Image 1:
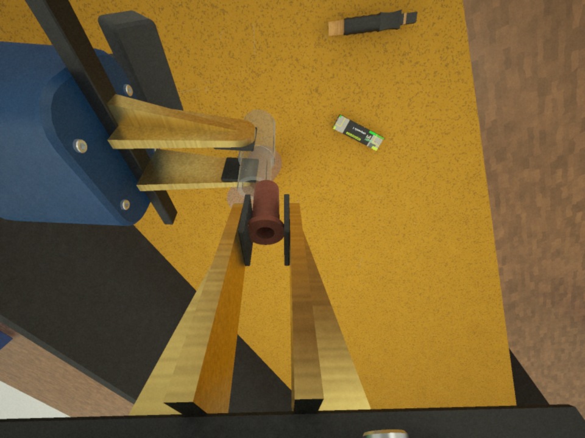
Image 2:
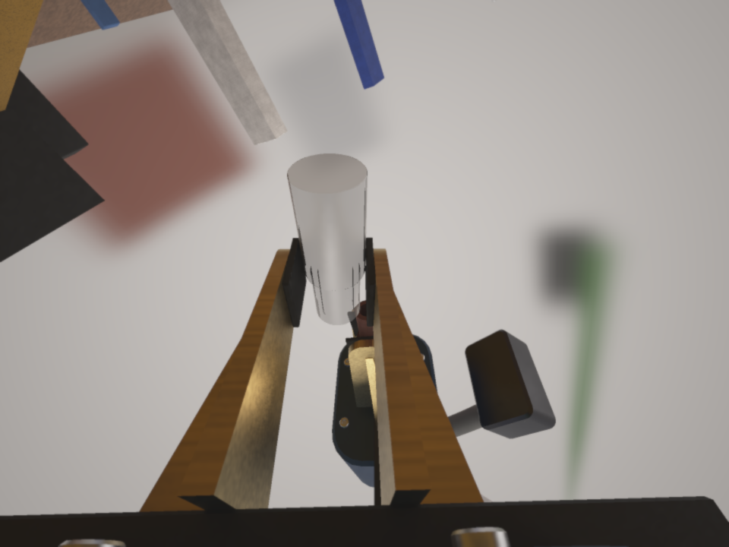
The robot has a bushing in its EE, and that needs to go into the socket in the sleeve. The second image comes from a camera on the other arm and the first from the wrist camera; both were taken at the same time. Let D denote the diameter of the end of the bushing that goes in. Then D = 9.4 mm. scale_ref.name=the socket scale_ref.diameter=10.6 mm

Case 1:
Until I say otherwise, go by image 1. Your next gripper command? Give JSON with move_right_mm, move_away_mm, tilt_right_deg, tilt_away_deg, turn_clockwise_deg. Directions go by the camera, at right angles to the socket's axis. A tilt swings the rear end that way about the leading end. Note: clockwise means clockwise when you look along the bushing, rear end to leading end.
{"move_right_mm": -5.1, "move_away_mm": 10.6, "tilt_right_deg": 0, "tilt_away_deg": 7, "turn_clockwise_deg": 0}
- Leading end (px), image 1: [266, 189]
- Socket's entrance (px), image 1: [254, 188]
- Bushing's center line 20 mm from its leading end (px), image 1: [265, 229]
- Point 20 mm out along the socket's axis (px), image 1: [250, 226]
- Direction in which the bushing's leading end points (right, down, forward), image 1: [-0.05, -0.73, 0.68]
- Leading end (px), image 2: [366, 309]
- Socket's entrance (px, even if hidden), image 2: [338, 307]
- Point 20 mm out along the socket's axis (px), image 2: [340, 338]
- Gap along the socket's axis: 10 mm
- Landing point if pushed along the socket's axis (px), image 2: [367, 293]
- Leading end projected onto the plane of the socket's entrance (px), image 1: [267, 171]
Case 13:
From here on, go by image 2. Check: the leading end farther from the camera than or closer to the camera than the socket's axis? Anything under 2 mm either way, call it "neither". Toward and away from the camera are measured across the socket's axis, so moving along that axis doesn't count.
Farther
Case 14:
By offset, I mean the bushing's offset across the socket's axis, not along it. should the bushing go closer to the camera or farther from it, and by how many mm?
closer to the camera, 6 mm
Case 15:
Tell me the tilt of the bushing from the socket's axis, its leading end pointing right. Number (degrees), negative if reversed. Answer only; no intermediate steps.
-7
